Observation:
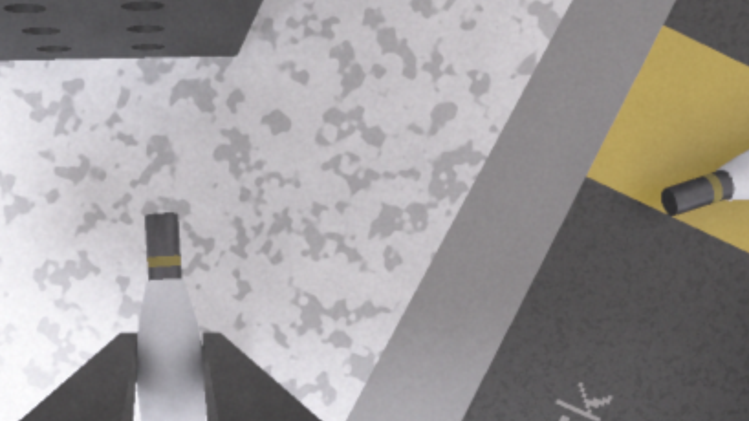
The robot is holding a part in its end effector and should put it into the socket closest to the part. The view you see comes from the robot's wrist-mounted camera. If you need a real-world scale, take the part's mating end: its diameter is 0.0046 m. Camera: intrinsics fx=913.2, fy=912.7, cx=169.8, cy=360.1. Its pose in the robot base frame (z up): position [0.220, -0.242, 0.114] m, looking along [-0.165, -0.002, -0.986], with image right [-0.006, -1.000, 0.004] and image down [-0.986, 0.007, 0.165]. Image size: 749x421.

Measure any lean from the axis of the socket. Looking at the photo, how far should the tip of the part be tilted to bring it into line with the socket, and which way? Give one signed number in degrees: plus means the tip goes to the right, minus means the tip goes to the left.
2°
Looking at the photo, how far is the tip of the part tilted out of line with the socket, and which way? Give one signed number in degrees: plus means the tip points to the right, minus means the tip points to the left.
-2°
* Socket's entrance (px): [145, 29]
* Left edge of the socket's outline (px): [126, 29]
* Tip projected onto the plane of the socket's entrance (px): [157, 29]
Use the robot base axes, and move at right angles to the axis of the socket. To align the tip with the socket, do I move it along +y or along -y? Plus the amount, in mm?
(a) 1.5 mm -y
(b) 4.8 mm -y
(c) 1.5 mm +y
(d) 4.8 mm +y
c
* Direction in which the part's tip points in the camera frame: [-0.06, -1.00, -0.06]
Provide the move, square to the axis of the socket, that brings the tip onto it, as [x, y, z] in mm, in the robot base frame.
[0.0, 1.5, 0.3]
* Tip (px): [161, 214]
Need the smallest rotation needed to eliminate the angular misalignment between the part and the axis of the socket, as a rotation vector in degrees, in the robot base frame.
[0, -6, -2]
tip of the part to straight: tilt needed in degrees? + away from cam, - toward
-6°
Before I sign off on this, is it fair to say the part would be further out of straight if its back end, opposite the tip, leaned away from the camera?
No
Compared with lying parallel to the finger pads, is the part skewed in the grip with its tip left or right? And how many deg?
Left, 3°
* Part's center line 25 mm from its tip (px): [172, 401]
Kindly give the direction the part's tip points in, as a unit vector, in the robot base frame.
[0.99, 0.05, -0.11]
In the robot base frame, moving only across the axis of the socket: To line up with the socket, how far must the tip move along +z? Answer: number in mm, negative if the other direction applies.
0.3
